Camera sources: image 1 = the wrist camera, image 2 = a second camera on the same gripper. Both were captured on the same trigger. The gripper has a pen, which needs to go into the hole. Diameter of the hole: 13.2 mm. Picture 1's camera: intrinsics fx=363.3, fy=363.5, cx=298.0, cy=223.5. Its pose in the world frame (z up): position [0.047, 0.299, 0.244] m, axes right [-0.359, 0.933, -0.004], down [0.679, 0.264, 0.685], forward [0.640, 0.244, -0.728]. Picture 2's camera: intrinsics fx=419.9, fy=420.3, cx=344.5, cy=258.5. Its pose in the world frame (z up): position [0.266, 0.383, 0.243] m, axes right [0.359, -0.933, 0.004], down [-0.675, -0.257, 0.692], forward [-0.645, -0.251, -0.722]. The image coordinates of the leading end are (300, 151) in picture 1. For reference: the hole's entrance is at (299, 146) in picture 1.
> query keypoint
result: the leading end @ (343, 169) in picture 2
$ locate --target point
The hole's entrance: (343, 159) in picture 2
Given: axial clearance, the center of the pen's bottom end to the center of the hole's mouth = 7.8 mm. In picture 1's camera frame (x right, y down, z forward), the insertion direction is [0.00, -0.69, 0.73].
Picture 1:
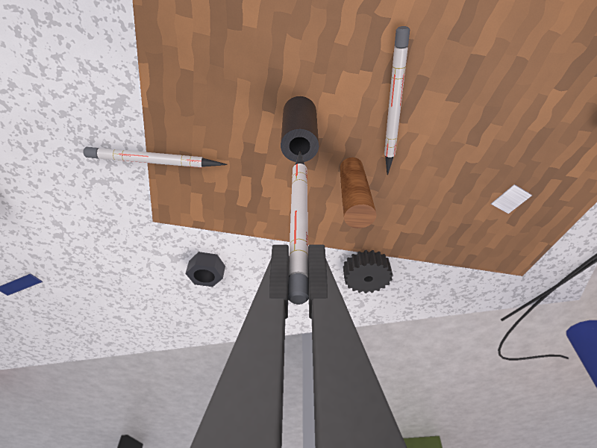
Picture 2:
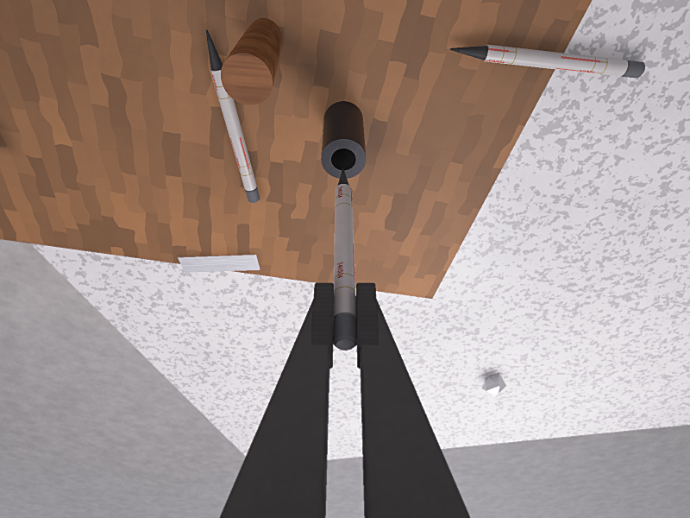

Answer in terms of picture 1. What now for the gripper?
It's lined up and straight, so guide it straight in.
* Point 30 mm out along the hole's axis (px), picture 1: (299, 174)
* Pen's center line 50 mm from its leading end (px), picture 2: (343, 232)
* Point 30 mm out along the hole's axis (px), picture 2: (343, 192)
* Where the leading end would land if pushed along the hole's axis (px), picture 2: (343, 161)
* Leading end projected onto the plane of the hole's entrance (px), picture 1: (300, 144)
